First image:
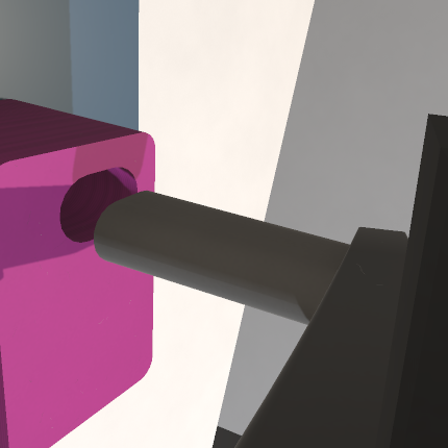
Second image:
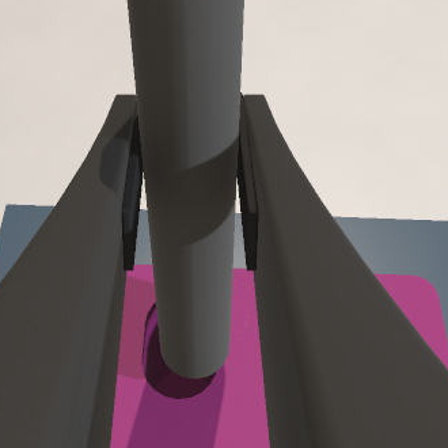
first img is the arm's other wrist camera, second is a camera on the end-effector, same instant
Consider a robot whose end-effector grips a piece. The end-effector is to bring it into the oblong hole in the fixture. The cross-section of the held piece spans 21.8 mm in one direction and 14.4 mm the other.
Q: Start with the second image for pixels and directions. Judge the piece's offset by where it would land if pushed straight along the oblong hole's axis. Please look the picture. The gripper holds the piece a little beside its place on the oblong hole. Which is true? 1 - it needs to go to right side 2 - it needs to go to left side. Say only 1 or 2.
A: 2
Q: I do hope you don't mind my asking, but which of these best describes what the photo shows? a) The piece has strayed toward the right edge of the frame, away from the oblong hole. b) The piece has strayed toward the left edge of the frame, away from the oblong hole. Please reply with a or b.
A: a
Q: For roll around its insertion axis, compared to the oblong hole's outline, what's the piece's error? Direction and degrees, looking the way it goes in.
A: Counterclockwise 3°
